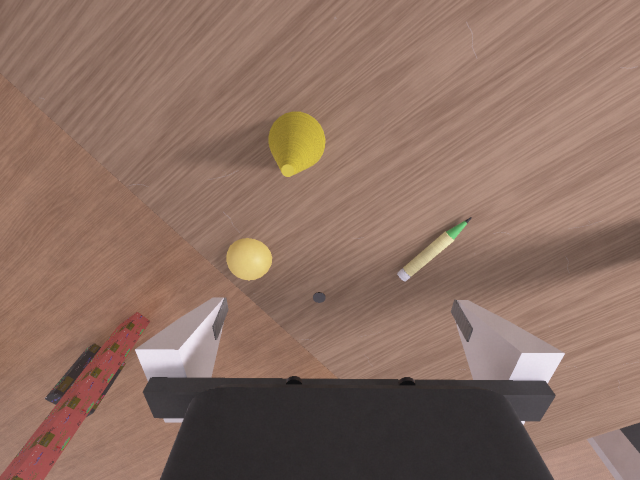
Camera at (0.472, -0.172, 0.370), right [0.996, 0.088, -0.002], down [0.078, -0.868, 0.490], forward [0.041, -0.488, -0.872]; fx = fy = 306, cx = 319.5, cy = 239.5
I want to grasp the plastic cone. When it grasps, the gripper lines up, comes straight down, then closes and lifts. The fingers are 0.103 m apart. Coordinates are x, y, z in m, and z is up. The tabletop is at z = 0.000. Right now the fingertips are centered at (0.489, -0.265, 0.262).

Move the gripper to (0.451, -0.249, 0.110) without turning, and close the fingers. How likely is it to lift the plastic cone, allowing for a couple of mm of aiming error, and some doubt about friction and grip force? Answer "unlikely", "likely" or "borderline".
likely
